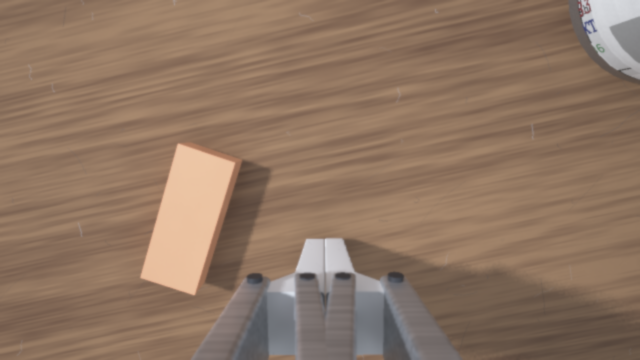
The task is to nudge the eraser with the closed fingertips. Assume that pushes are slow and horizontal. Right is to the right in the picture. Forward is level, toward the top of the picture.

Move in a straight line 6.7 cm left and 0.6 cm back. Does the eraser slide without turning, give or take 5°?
No.
